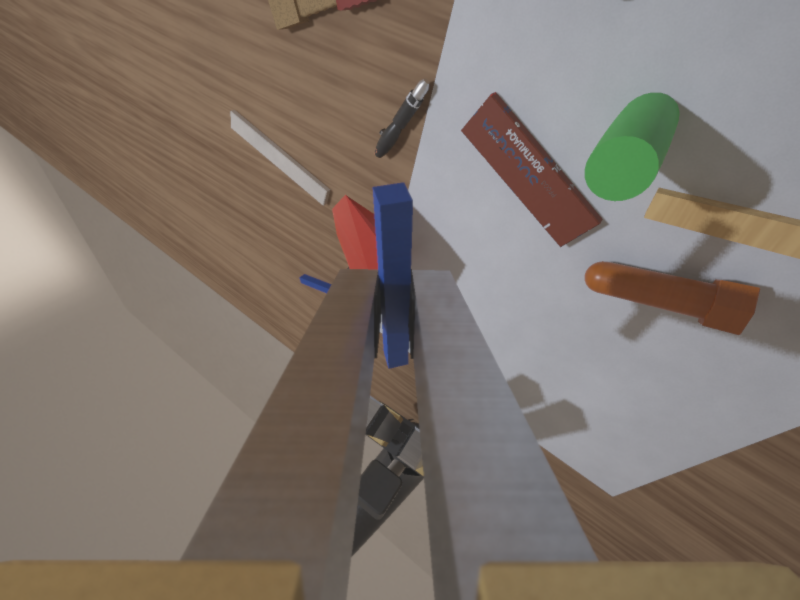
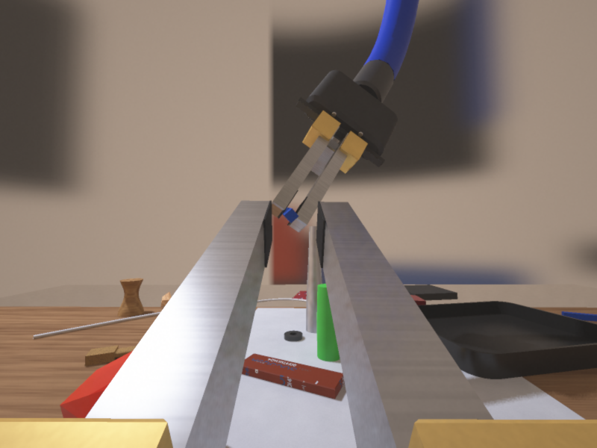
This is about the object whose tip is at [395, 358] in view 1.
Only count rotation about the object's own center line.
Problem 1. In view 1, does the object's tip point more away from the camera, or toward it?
Away
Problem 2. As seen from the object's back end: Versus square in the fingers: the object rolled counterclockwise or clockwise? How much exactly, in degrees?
Counterclockwise, 15°
